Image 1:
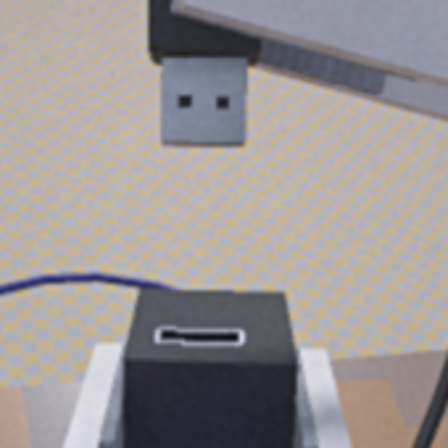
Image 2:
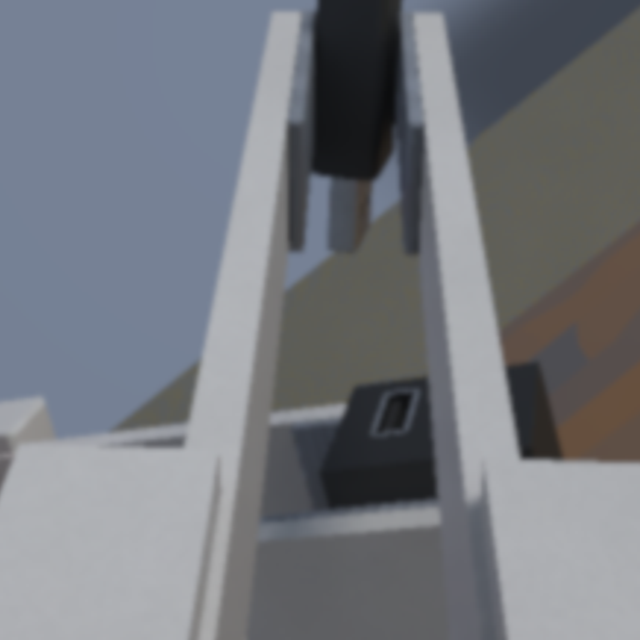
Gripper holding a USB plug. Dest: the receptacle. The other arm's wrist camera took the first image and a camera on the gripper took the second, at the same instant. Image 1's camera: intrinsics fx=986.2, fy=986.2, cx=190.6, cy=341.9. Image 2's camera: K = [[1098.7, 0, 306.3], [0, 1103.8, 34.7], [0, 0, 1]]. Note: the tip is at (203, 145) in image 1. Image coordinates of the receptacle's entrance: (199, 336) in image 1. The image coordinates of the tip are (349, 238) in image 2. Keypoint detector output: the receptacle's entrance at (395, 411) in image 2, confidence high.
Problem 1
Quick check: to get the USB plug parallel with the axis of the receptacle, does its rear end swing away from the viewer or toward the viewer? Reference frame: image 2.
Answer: away
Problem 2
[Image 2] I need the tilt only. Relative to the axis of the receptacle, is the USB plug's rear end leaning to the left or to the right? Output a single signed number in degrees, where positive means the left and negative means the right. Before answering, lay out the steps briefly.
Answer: Tip at (349, 238)
30 mm back along its center line: (358, 48)
If it were straight, that would be at (298, 52)
The difference has a component of 58.6 px to the right
At about 6.64 px/mm, that's 58.6 / 6.64 = 8.8 mm
Its rear end leans asin(8.8 / 30) = 17° that way, so its tip points to the left
So: -17
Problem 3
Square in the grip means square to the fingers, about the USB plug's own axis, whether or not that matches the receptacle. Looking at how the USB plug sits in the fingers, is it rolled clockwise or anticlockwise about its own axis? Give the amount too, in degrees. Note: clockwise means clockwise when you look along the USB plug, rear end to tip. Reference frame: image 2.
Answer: clockwise, 11 degrees
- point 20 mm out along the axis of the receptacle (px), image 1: (202, 209)
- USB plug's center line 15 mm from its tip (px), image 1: (205, 37)
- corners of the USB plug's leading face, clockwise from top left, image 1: (160, 142), (245, 144), (244, 148), (161, 146)
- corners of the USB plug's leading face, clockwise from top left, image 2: (343, 223), (370, 226), (355, 254), (326, 250)
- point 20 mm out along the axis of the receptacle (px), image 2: (363, 293)
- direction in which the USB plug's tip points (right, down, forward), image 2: [-0.04, 0.98, 0.20]
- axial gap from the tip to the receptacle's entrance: 29.2 mm
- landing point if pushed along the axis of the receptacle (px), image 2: (395, 411)
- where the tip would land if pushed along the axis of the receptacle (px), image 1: (199, 336)
